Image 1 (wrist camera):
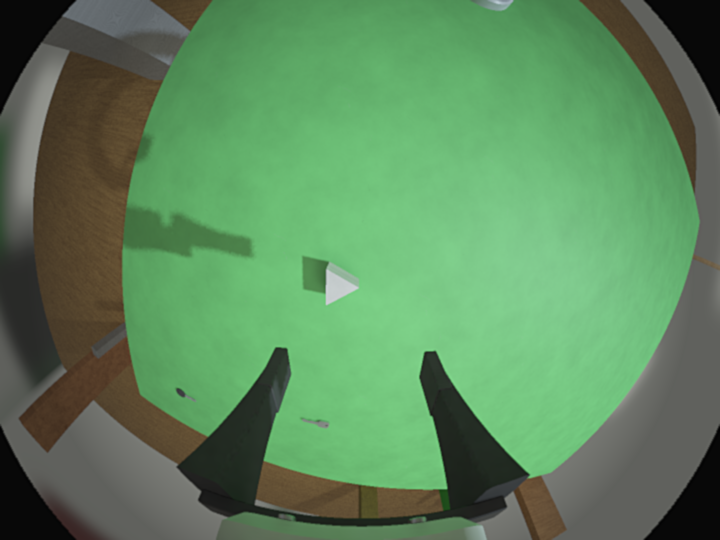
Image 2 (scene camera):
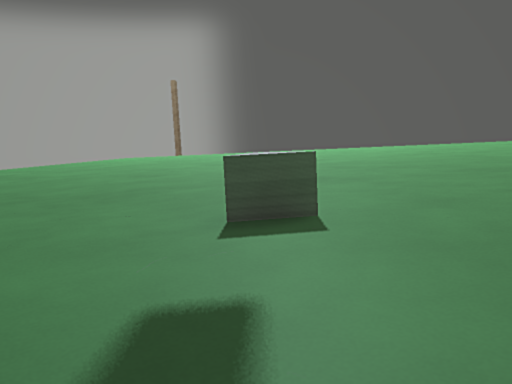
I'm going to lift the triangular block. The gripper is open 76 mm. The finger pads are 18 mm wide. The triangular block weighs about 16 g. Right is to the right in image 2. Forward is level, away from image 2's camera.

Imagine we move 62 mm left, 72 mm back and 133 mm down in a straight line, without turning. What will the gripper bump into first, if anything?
Nothing
